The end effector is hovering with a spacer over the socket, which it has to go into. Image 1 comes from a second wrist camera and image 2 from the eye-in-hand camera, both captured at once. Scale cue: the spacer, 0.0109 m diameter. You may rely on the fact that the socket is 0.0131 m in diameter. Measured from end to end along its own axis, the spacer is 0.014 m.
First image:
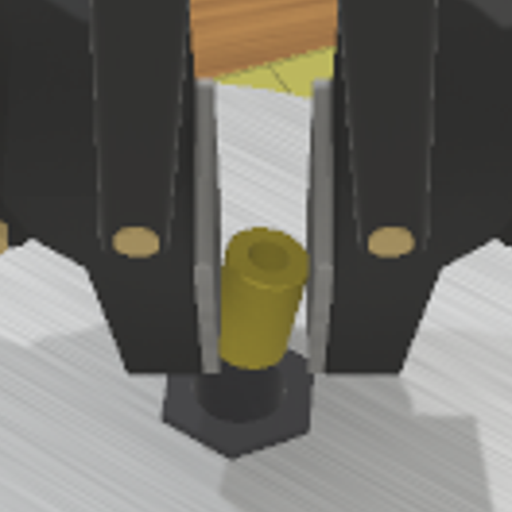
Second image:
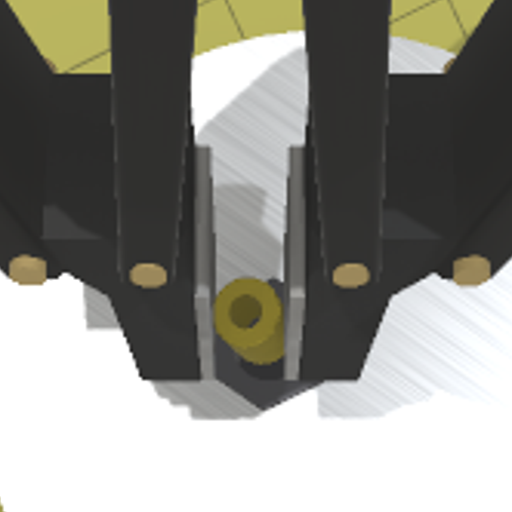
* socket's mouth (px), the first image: [239, 387]
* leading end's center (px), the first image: [247, 338]
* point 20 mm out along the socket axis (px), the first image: [241, 279]
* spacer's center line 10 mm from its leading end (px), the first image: [261, 283]
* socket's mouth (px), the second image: [268, 343]
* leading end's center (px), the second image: [262, 331]
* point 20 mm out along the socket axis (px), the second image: [267, 317]
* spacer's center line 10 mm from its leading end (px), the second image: [251, 318]
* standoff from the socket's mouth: 10 mm
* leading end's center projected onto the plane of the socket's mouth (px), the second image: [263, 343]
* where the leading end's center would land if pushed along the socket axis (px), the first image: [245, 387]

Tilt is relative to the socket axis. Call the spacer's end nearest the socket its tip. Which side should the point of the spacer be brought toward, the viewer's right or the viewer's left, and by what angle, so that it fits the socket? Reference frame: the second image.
The viewer's left, 9.6°
